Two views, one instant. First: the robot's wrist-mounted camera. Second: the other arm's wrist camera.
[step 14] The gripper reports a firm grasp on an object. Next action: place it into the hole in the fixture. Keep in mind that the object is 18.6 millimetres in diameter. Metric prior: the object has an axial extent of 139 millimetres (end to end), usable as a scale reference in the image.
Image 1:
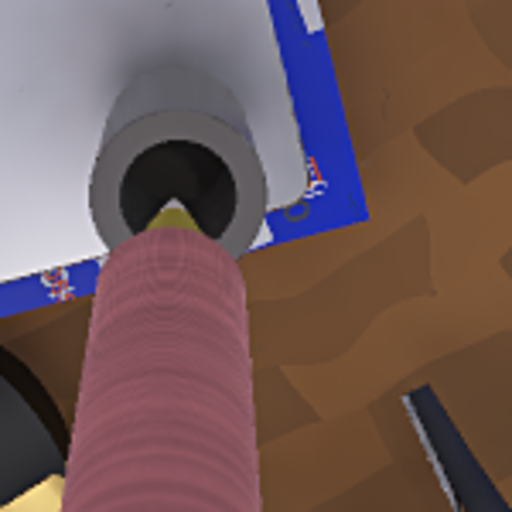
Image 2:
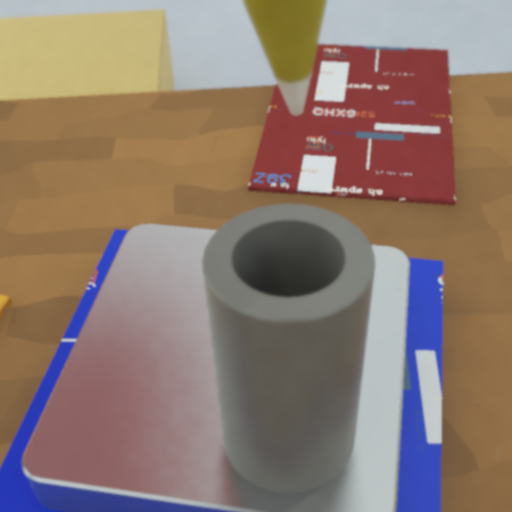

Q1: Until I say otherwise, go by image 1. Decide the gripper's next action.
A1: Swing the object's rear end 9° up in the image, pivoting on its leading end. Shift the object 0.7 mm right and 4.7 mm down in the image. Then slide it straight in.
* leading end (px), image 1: (174, 205)
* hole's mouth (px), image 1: (178, 197)
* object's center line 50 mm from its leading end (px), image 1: (166, 381)
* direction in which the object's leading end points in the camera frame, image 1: [0.02, -0.43, 0.90]
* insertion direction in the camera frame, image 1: [0.00, -0.28, 0.96]
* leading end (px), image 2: (296, 111)
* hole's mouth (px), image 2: (288, 256)
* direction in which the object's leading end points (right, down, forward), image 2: [0.11, 0.58, 0.81]
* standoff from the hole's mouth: 25.2 mm
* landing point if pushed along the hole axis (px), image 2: (295, 238)
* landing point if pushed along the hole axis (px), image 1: (173, 169)
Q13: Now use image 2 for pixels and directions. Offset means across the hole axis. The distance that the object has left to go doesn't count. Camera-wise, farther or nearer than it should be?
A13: Farther
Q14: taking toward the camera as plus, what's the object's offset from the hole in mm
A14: -4.6 mm
